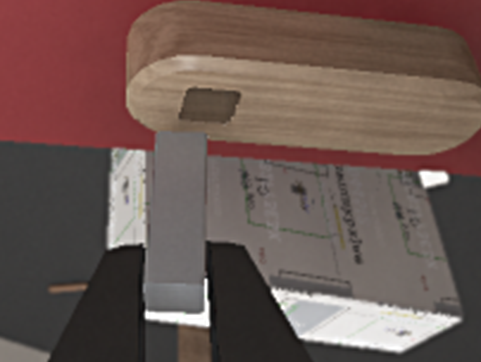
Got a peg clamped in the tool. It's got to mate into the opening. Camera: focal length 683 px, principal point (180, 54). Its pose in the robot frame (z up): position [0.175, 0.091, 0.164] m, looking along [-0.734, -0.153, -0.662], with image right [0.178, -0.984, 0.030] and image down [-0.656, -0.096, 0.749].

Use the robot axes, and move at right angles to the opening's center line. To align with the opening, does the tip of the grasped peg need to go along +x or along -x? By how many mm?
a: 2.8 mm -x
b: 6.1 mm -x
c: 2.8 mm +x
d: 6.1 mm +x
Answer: d
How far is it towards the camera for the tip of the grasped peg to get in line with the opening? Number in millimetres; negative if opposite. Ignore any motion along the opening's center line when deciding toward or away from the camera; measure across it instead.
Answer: 5.1
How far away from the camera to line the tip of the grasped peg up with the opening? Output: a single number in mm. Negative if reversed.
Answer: -5.1
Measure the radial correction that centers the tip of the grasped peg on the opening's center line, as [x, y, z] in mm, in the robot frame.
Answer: [6.1, -3.4, 0.0]
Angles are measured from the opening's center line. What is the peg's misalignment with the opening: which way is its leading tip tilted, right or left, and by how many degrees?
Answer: Right, 4 degrees
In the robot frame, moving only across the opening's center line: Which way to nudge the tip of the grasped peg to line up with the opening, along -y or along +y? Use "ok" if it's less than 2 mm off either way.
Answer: -y
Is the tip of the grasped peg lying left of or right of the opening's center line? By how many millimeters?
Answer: left, 4.7 mm
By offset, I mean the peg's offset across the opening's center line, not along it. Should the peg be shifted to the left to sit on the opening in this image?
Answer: No
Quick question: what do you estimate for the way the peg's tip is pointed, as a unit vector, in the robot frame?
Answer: [-0.08, -0.09, -0.99]
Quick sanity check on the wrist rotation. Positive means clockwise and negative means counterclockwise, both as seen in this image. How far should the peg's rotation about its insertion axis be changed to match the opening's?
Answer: 11°
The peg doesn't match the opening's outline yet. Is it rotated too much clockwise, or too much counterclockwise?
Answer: It's rotated too much counterclockwise.
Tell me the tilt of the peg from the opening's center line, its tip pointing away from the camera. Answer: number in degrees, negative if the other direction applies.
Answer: 6
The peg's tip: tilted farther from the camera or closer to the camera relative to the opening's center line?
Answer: farther
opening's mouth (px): (209, 106)
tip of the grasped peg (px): (182, 148)
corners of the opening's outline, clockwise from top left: (187, 87), (242, 92), (230, 124), (177, 120)
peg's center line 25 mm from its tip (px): (174, 298)
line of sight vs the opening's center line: 53 degrees
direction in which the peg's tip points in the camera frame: [0.04, -0.68, 0.73]
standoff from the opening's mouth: 4.0 mm
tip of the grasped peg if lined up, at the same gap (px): (211, 127)
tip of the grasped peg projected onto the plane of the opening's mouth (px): (181, 127)
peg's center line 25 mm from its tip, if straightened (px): (187, 306)
